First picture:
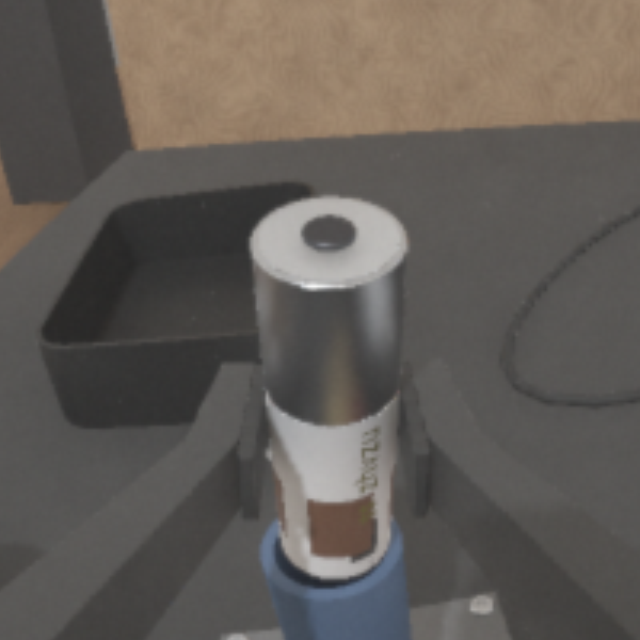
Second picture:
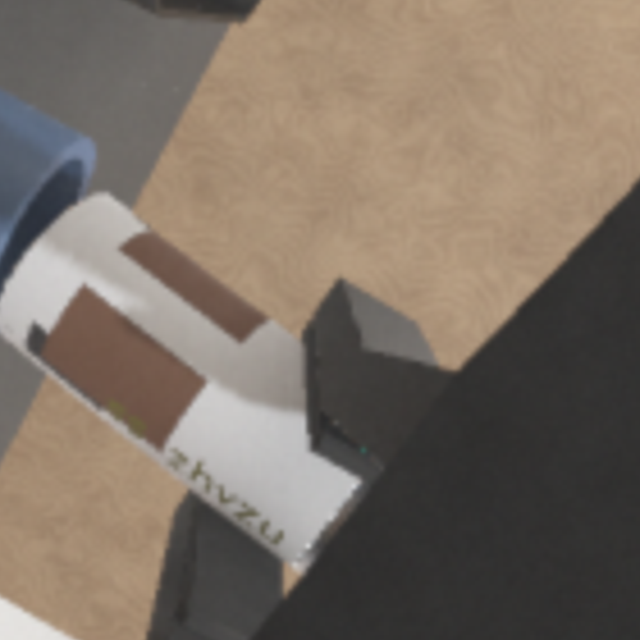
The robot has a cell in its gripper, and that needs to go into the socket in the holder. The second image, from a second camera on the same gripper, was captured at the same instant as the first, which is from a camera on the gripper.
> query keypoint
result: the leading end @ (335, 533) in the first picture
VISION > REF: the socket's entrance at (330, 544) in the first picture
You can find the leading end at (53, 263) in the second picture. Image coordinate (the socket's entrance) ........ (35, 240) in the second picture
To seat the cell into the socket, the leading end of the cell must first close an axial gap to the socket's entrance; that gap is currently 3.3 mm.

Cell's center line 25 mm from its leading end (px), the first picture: (333, 453)
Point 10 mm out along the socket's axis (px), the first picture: (324, 510)
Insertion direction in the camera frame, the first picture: [0.13, 0.91, 0.38]
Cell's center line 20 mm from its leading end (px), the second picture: (183, 367)
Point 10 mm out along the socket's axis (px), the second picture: (106, 281)
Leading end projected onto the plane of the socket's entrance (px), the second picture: (30, 250)
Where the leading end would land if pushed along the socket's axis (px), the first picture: (337, 544)
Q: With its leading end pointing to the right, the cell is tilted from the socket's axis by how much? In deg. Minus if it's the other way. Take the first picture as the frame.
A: -5
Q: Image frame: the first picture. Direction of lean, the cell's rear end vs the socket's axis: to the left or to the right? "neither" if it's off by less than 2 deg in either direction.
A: Right
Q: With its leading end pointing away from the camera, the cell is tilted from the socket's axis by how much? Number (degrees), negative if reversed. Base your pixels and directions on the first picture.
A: +10
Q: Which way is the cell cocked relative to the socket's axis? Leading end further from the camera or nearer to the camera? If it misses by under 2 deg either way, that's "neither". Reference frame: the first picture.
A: Further
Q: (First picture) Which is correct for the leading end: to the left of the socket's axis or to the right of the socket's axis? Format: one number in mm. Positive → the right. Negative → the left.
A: +1
